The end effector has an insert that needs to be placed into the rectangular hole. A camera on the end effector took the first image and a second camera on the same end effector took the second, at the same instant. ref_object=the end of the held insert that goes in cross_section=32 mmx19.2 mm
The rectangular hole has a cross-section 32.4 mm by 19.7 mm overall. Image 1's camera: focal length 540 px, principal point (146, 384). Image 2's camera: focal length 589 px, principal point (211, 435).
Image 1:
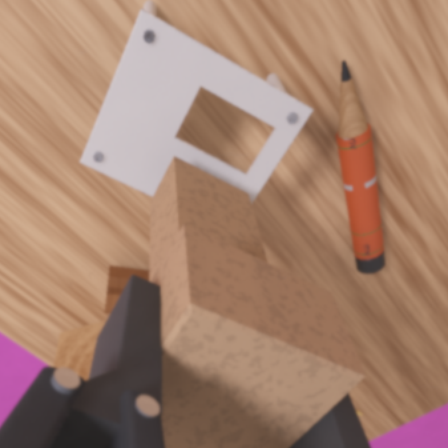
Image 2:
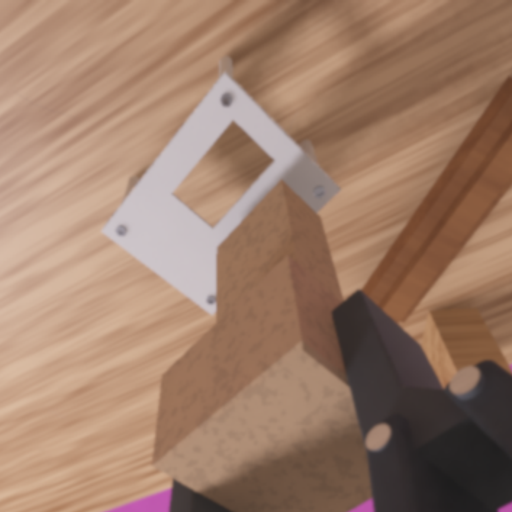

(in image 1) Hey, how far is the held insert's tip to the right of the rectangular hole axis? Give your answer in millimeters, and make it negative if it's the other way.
-13.7
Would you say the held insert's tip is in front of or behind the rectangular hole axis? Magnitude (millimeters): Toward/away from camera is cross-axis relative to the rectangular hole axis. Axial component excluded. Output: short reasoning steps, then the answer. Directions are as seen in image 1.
Image 1: tip at (199, 196), rectangular hole at (225, 133)
Image 2: tip at (267, 231), rectangular hole at (222, 177)
Let g be the gap along the axis, d the offset away from image 1's camera, and s the offset to the right in image 1
s ≈ -13.7 mm
In image 1 it looks 17.9 mm out along the axis: 0.35 g + 0.93 d + 0.08 s = 17.9
In image 2 it looks 15.6 mm across the axis (right is positive): 1.0 d + 0.02 s = 15.6
Solving: g = 12.1 mm, d = 15.9 mm
Answer: 15.9 mm behind
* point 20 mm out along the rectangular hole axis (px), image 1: (230, 154)
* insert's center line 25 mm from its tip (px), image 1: (203, 228)
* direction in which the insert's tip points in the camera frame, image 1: [0.01, -0.70, 0.71]
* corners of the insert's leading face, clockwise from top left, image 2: (280, 182), (315, 215), (255, 274), (221, 245)
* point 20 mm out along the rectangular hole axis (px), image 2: (222, 201)
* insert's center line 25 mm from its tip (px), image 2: (271, 266)
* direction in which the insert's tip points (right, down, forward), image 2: [0.01, -0.70, 0.71]
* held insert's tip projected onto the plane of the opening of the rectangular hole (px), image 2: (265, 216)
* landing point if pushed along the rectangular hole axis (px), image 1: (197, 182)
